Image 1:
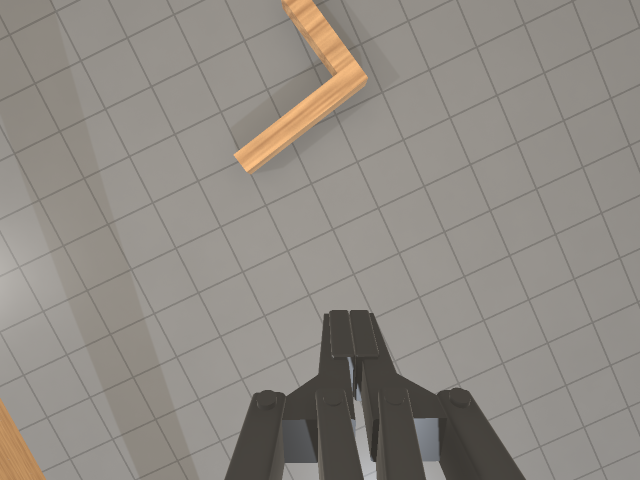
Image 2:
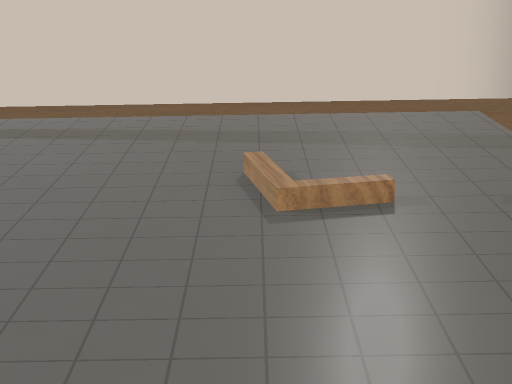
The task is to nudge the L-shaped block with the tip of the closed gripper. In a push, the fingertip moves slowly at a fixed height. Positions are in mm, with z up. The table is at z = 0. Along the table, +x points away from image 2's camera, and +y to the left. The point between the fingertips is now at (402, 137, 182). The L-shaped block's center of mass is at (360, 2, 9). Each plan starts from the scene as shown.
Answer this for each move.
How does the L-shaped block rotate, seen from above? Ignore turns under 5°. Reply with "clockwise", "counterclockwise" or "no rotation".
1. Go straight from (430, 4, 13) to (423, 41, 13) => counterclockwise
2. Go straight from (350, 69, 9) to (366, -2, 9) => clockwise
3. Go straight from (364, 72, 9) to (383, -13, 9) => clockwise
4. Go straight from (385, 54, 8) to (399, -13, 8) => clockwise
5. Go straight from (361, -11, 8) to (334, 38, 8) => clockwise
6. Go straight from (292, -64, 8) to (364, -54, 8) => counterclockwise
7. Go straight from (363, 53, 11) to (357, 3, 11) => no rotation
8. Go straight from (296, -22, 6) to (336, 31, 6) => clockwise
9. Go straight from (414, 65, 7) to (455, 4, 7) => clockwise
